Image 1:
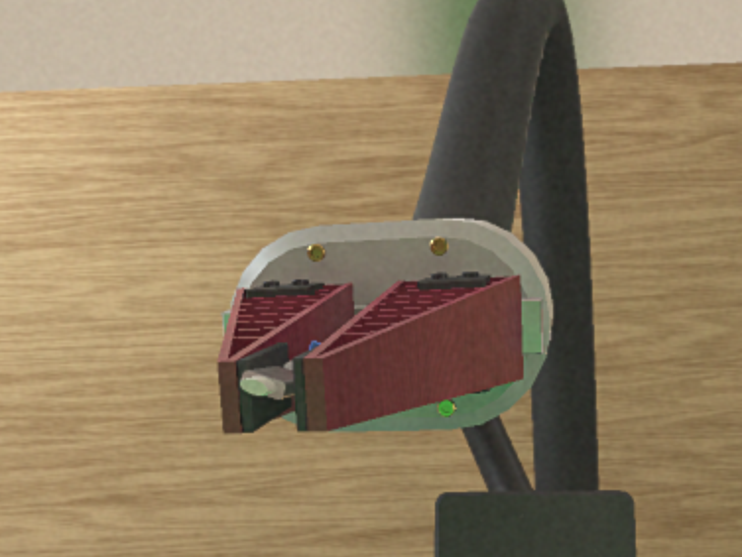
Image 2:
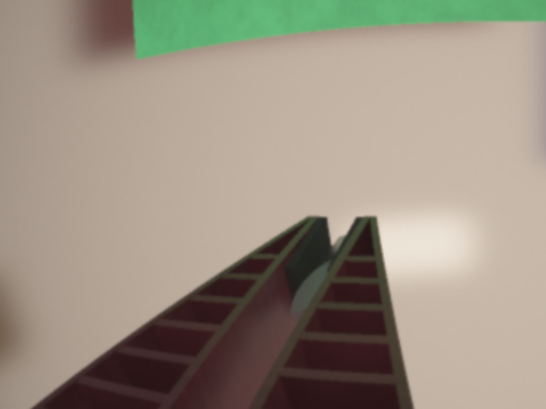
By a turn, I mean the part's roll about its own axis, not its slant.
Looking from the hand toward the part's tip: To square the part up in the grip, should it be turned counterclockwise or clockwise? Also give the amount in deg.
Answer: Clockwise, 19 deg
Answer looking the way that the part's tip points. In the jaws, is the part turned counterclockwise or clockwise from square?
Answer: Counterclockwise
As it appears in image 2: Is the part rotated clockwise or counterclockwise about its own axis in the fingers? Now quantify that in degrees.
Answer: Counterclockwise, 19 deg
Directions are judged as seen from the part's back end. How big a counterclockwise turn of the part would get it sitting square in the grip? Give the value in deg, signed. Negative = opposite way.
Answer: -19
